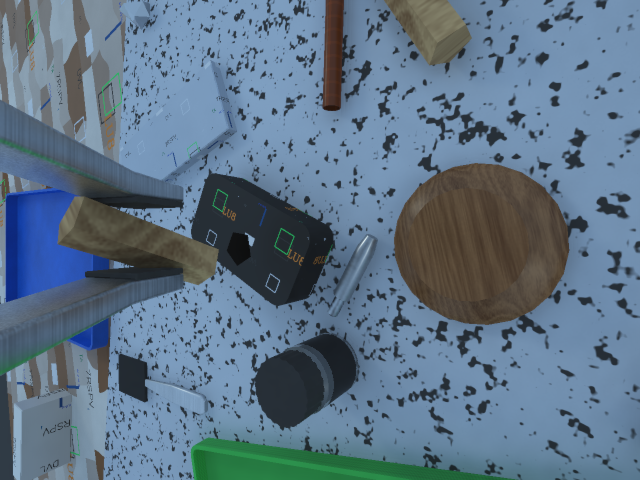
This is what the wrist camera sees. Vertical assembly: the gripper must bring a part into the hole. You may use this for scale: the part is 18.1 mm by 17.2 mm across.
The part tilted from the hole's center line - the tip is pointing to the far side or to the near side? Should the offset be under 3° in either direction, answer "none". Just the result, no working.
Near side

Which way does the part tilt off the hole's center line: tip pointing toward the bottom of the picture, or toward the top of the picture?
Down

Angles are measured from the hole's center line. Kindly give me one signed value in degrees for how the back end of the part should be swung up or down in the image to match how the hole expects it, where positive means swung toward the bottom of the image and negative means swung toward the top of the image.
+21°

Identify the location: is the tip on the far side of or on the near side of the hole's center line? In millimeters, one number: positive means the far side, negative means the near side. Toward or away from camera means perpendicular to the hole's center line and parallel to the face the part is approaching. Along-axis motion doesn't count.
-10.5

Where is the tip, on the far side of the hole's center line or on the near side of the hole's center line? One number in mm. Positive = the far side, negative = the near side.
-10.5

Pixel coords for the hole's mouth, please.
[238, 248]

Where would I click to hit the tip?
[205, 264]

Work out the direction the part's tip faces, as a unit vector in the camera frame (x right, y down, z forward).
[0.62, 0.34, 0.71]

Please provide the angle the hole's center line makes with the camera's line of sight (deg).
46°

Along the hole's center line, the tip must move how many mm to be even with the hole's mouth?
30.2 mm

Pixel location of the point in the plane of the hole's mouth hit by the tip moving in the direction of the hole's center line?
[254, 260]

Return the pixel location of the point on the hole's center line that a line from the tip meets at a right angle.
[190, 250]
